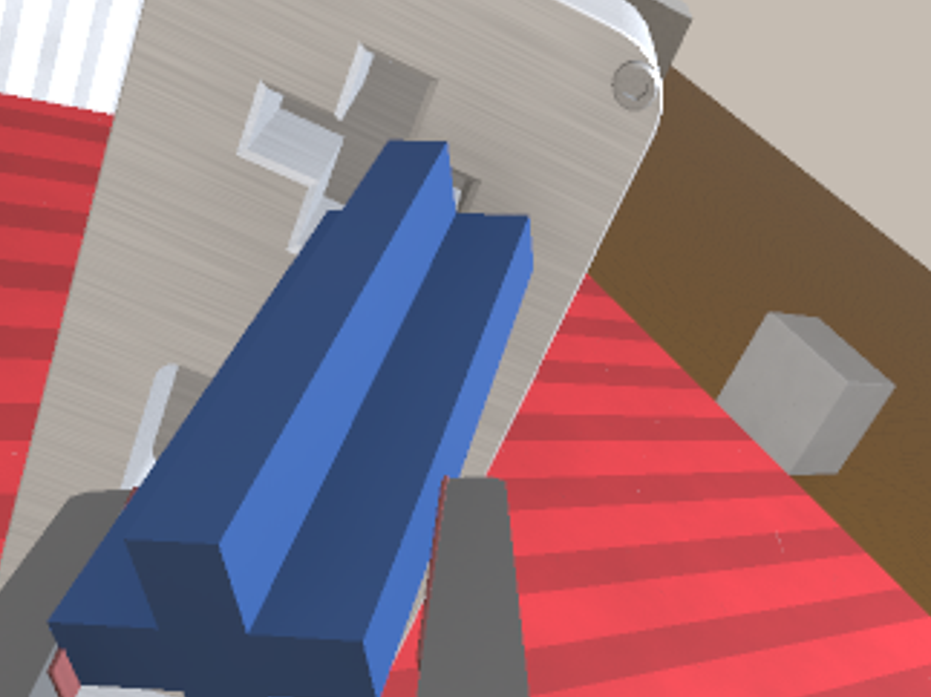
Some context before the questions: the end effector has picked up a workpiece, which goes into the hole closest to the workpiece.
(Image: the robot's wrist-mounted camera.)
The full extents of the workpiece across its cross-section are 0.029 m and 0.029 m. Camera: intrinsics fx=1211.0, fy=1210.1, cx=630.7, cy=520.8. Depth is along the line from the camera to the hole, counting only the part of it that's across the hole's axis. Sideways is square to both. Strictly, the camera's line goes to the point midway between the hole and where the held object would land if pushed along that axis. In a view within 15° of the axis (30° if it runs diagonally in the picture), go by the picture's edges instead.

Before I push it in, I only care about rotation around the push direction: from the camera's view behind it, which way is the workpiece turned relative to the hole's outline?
Counterclockwise
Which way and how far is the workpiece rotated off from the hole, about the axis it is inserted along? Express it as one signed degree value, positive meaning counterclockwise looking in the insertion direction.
+27.4°
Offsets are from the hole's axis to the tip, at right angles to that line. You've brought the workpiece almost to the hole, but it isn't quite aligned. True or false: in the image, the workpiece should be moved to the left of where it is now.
True
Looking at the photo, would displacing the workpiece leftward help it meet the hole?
Yes
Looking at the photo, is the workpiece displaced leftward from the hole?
No
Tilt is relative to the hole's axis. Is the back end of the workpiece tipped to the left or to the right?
left
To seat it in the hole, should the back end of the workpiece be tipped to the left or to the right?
right
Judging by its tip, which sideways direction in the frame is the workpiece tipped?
Right
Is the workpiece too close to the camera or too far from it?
Too far
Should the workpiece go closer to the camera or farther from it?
Closer
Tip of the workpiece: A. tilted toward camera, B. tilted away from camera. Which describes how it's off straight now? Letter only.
A
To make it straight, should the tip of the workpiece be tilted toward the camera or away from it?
The tip should be tilted 9.3° away from the camera.
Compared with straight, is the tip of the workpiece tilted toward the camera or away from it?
The tip is tilted 9.3° toward the camera.
